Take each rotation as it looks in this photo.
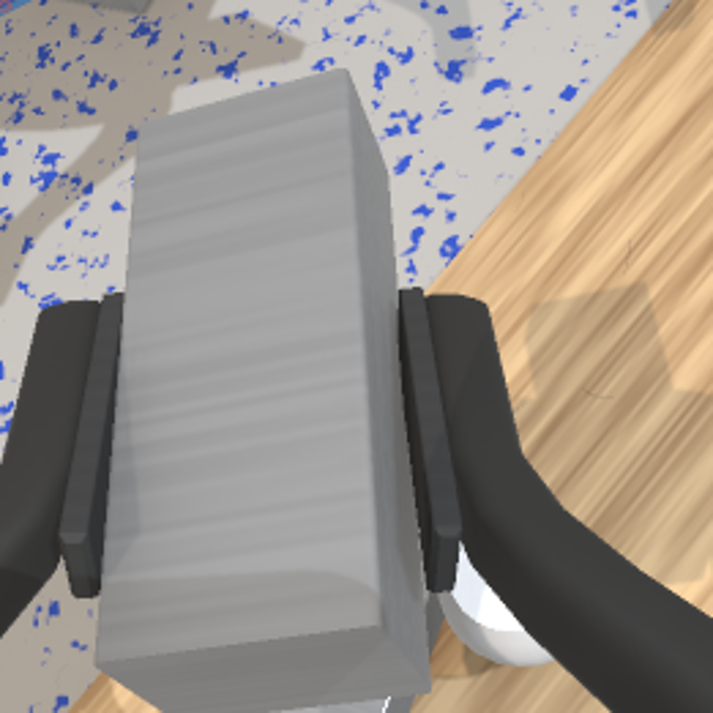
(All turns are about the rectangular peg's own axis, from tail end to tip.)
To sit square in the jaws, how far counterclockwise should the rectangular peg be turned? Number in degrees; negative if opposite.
-18

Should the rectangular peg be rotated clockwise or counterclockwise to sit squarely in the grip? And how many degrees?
clockwise, 18°
